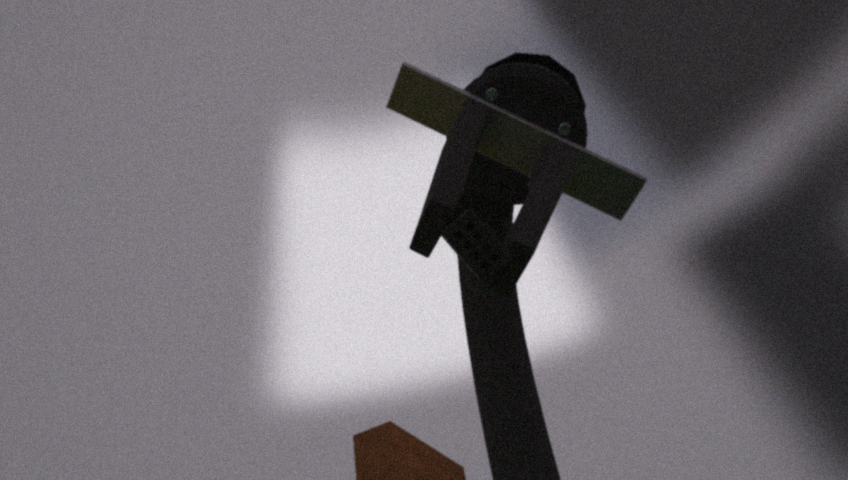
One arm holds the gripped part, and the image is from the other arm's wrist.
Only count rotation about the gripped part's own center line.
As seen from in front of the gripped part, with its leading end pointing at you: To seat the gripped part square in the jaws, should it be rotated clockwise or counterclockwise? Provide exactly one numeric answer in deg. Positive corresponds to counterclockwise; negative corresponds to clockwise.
24
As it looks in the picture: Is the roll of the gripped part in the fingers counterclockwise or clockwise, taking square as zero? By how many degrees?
Clockwise, 24 degrees
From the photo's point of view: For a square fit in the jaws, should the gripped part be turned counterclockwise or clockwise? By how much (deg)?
Counterclockwise, 24 degrees
